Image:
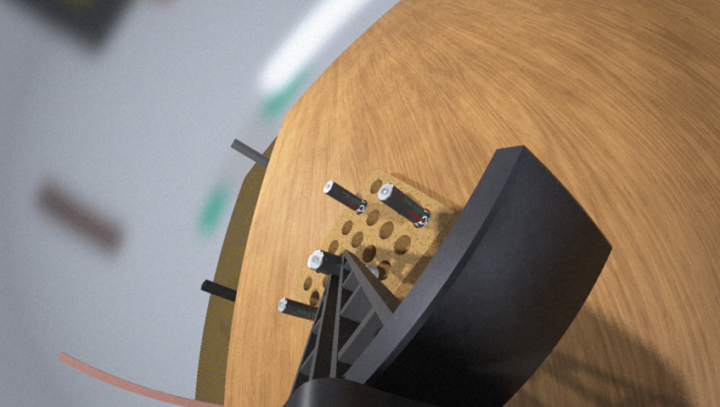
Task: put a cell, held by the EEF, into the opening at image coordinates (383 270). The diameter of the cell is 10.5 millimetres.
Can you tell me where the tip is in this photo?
(372, 274)

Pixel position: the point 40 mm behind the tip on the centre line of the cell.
(321, 261)

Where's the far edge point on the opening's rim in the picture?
(376, 267)

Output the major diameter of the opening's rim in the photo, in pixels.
21 px

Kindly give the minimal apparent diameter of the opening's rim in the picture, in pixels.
15 px

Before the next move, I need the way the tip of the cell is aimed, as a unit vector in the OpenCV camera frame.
[0.66, 0.35, 0.67]

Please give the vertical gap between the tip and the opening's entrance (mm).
2.3 mm

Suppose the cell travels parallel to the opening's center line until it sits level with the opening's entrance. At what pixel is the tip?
(374, 275)

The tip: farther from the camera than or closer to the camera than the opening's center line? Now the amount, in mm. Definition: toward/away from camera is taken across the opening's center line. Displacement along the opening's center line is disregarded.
Farther, 4.7 mm

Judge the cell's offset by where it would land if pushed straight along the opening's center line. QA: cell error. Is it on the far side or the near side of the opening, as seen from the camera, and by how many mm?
Far side, 4.7 mm

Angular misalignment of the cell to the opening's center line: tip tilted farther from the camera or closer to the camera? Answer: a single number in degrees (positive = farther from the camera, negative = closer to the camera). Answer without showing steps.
7

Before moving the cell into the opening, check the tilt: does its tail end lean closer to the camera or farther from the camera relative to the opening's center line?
Closer

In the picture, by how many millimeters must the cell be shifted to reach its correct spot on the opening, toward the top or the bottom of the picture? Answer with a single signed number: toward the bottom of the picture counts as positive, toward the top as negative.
-4.9 mm
